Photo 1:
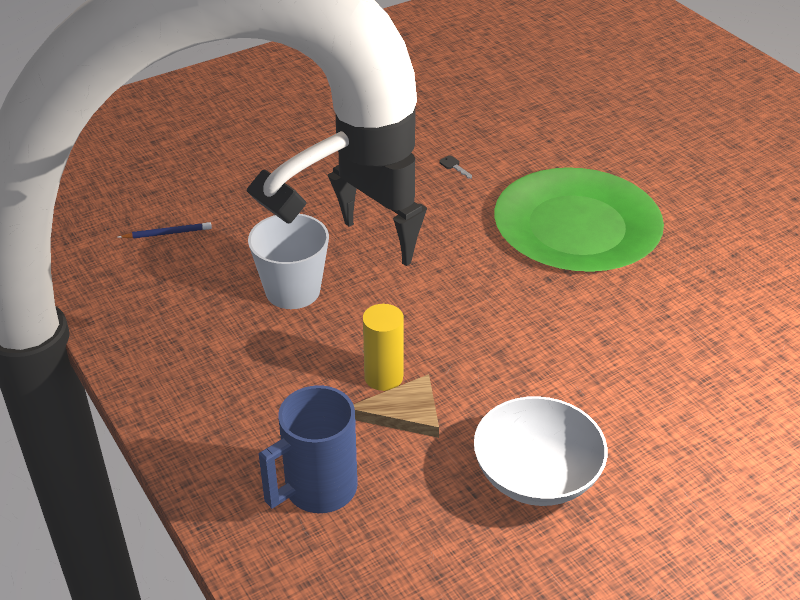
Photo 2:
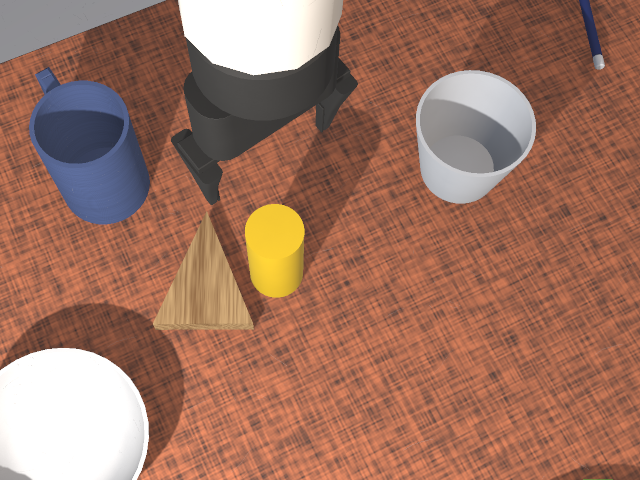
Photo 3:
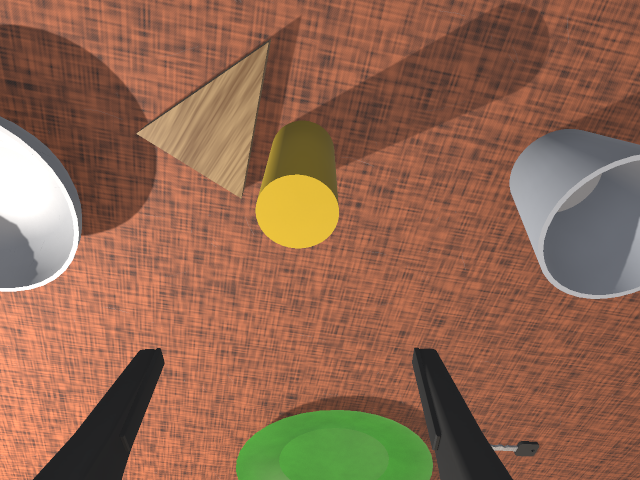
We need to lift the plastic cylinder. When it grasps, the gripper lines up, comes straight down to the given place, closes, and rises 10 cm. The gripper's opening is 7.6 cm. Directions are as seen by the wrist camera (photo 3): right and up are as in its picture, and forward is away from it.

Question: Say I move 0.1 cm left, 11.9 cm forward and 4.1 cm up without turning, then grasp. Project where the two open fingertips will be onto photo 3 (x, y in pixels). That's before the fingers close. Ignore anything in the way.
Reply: (234, 230) and (366, 230)

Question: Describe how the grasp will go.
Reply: A finger catches its edge, and pushes it aside.
